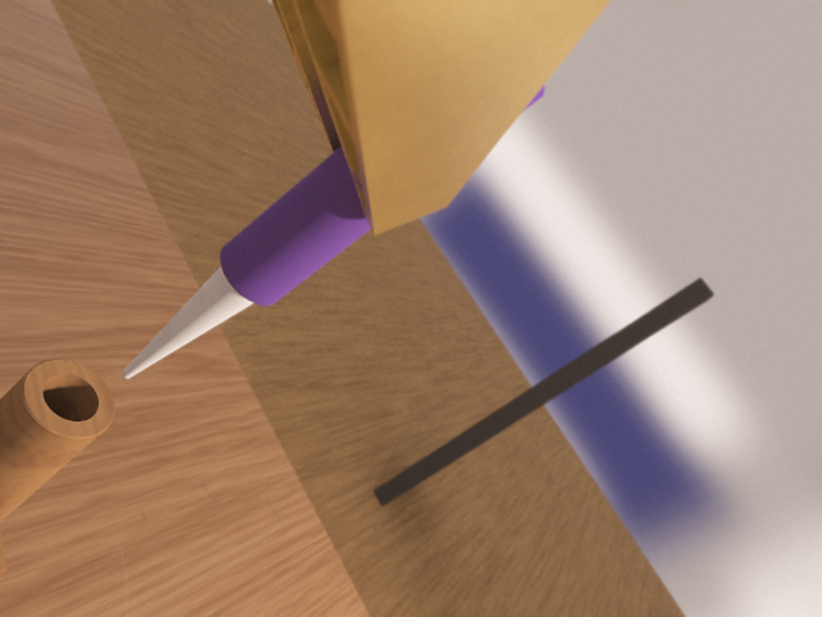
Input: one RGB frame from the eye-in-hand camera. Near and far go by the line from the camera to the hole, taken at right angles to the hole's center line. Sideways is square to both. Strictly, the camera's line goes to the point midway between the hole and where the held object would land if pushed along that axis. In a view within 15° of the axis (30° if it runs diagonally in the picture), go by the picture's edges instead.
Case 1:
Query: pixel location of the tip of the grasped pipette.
[126, 374]

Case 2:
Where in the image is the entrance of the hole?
[71, 397]

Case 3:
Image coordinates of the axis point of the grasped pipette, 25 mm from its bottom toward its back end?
[190, 322]

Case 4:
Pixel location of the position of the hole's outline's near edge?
[54, 412]

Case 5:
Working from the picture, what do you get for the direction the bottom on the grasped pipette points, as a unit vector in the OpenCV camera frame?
[-0.78, 0.53, 0.34]

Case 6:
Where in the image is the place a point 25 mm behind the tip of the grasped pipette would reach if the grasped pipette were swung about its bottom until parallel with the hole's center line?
[188, 317]

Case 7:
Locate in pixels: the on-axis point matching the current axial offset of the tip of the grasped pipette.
[99, 371]

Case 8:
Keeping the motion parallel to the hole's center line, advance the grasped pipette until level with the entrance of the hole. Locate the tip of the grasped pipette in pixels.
[99, 399]

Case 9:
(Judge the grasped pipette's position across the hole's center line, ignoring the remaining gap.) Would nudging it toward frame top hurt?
No

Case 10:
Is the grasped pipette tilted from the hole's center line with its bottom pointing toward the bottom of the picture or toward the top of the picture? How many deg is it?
2.5 degrees up

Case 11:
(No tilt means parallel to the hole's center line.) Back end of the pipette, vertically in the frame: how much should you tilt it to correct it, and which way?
2.5°, up

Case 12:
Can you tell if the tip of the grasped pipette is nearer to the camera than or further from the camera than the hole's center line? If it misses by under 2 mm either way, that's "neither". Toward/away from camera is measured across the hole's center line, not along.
further

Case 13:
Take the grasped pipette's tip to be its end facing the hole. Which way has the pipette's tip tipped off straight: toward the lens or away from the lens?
Away from the lens, by 2.0°.
